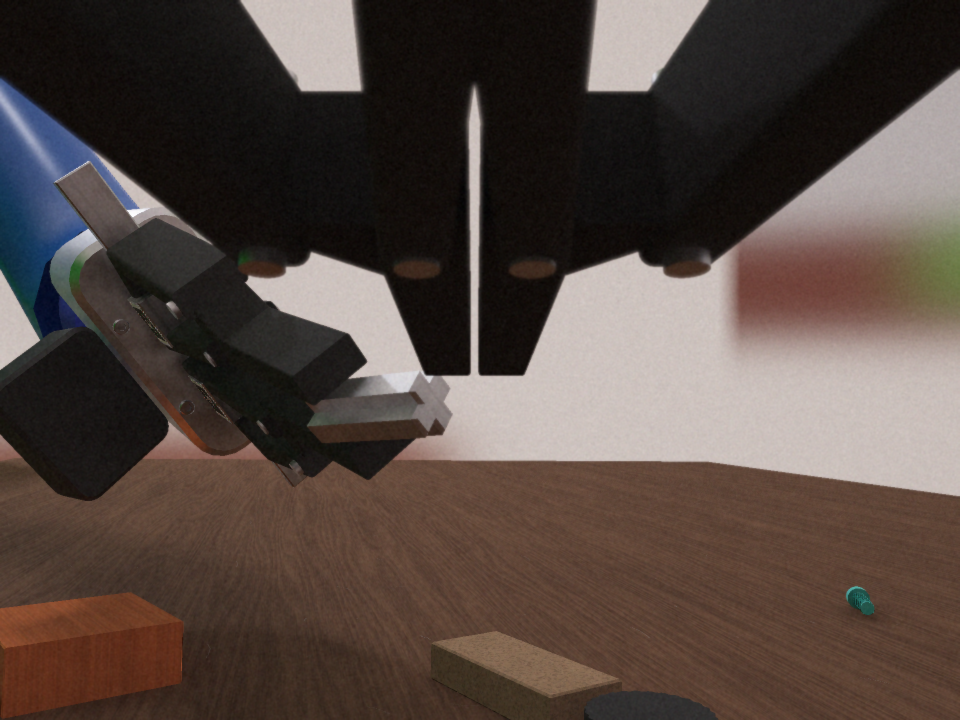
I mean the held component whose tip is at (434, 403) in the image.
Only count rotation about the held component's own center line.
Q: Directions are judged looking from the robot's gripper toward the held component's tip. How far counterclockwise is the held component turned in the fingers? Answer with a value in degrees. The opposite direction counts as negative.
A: -8.2
